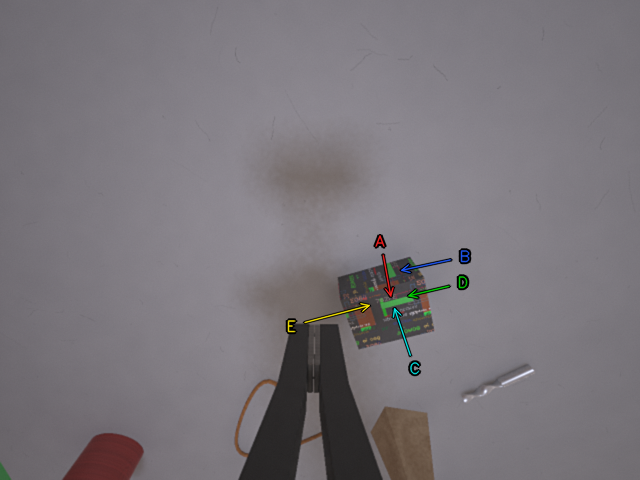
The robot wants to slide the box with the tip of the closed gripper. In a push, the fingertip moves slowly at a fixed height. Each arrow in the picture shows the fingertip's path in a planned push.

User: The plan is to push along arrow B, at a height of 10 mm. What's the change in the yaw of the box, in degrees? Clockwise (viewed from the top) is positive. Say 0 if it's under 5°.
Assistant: -21
